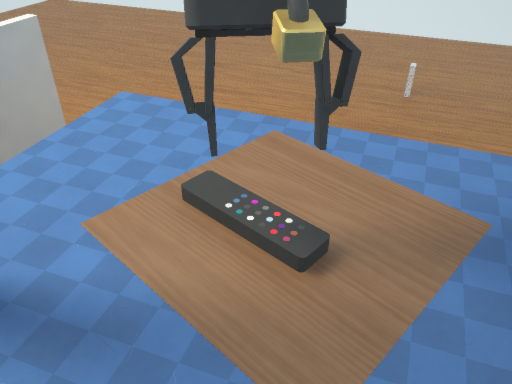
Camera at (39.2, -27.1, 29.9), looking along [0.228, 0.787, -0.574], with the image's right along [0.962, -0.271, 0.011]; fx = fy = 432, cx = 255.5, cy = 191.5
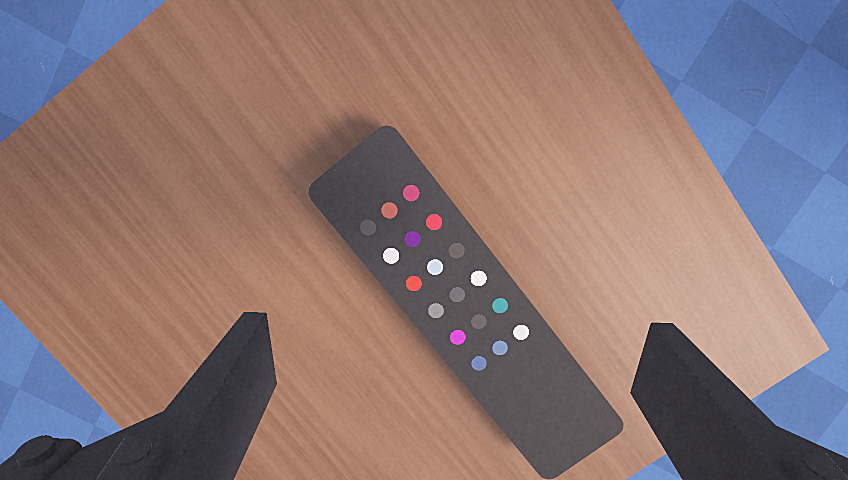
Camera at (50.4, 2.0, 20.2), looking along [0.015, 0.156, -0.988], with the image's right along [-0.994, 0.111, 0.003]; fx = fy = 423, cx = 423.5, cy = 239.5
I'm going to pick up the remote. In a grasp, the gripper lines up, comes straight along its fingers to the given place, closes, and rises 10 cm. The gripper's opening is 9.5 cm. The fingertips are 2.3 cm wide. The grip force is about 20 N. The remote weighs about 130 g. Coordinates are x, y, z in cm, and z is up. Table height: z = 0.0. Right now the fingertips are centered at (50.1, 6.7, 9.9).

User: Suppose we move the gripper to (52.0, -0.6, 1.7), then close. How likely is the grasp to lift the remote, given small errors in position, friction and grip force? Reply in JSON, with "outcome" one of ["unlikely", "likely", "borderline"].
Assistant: {"outcome": "unlikely"}

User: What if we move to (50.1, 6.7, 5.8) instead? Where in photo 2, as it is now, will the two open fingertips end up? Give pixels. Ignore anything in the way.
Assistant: (312, 302) and (582, 309)

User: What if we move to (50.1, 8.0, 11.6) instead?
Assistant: (254, 436) and (680, 446)

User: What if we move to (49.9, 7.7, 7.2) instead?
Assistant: (310, 343) and (603, 351)
